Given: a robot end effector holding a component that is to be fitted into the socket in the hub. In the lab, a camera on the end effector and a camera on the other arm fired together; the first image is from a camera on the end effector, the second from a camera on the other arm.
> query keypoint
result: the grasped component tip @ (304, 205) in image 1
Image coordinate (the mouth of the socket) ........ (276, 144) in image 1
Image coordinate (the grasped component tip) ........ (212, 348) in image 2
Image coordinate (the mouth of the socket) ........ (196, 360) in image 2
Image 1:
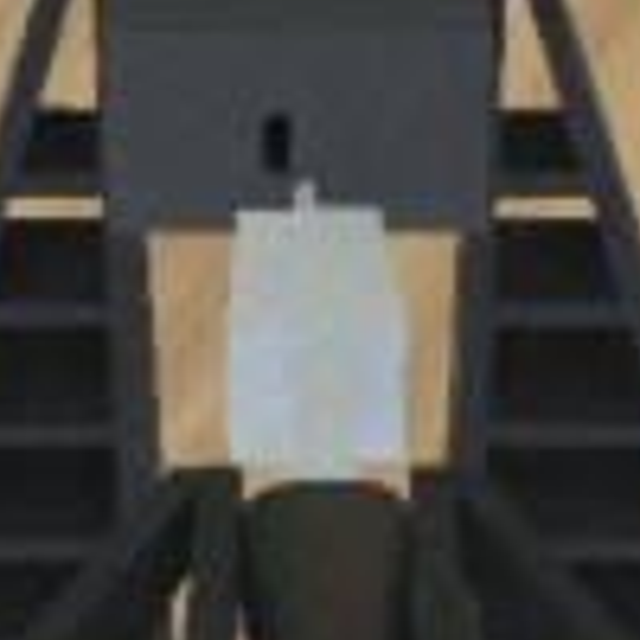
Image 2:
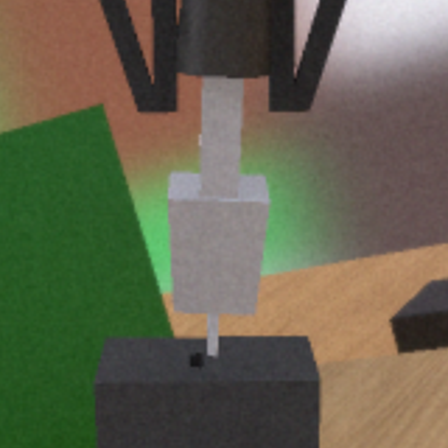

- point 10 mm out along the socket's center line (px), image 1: (273, 224)
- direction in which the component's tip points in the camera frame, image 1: [-0.05, -0.61, 0.79]
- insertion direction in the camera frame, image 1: [-0.01, -0.54, 0.84]
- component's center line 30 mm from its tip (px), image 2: (221, 93)
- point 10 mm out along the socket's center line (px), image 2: (194, 281)
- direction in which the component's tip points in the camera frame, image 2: [-0.03, 0.91, 0.42]
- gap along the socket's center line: 2.6 mm
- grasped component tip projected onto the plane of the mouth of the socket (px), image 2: (212, 369)
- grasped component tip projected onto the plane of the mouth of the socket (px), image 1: (305, 185)
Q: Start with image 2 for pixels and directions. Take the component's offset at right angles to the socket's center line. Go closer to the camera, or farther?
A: Farther.
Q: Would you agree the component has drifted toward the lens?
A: Yes
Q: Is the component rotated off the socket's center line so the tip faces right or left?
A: left
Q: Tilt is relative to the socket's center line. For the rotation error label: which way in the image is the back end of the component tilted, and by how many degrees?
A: Right, 2.4°
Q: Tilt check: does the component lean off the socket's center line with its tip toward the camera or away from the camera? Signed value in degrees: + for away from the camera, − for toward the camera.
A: 4.8
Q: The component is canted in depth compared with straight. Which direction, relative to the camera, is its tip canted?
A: Away from the camera
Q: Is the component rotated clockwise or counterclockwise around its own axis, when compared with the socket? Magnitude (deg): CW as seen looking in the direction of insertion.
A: 0.0°
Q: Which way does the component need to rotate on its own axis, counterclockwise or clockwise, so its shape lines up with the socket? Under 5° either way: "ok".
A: ok
